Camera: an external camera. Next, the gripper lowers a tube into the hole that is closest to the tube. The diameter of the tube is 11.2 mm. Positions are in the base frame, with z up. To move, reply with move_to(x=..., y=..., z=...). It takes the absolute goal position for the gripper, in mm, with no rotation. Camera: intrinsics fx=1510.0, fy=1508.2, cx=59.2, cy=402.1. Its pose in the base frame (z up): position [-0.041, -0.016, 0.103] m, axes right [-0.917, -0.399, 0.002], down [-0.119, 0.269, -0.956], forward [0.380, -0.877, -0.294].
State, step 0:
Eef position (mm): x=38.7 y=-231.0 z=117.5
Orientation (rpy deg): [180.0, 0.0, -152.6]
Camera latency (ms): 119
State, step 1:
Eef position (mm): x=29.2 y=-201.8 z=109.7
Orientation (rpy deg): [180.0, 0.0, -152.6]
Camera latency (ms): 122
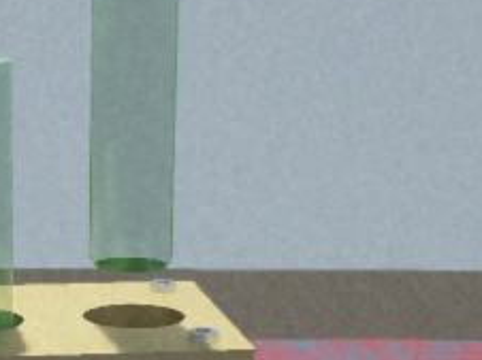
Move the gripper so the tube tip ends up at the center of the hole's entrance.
move_to(x=29.0, y=-203.0, z=102.4)
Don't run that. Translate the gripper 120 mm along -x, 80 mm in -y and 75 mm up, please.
move_to(x=-90.8, y=-281.8, z=184.7)
